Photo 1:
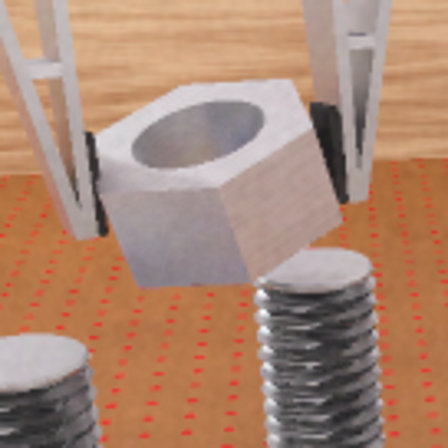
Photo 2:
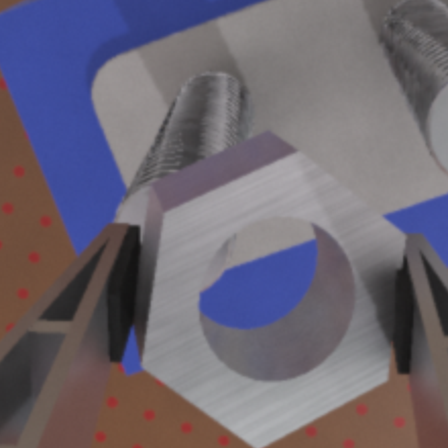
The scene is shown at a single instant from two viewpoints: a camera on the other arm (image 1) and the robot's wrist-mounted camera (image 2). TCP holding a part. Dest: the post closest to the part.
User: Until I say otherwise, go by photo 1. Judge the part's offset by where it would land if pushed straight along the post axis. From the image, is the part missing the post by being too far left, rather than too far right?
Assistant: Yes

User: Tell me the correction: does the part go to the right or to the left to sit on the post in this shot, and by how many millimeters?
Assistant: To the right, 14.2 millimeters

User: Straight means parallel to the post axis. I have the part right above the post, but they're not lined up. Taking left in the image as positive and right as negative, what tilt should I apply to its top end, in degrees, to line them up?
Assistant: -12°

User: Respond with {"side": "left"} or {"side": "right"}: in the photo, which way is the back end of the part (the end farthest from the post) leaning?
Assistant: {"side": "left"}

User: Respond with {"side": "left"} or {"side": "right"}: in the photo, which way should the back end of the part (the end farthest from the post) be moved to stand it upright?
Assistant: {"side": "right"}

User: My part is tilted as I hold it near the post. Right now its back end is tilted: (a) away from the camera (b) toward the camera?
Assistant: b

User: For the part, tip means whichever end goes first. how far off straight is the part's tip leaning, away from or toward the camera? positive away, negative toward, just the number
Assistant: +12°

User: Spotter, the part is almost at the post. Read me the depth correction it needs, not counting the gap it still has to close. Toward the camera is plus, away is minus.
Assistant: -6.6 mm

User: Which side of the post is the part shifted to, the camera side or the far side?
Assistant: The camera side, 6.6 mm.
